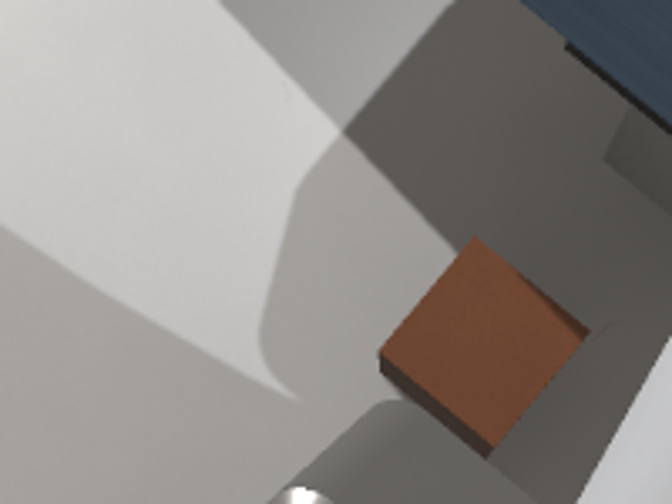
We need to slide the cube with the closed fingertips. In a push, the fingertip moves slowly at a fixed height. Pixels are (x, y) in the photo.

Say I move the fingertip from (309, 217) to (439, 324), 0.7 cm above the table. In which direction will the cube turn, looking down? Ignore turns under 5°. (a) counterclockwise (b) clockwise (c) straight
c
